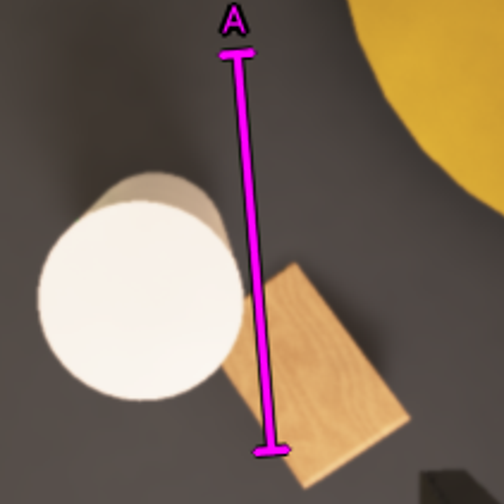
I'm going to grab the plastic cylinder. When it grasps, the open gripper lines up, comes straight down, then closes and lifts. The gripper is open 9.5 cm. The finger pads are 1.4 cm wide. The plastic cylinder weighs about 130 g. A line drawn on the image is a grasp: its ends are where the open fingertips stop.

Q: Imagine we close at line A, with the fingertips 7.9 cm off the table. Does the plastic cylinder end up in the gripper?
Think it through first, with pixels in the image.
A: Open fingertips: (237, 53) and (271, 450)
Way in: clear.
The fingers overlap it by 0.5 cm from their tips.
They meet a corner or a slope.
That's too steep for friction to hold.
Answer: No.
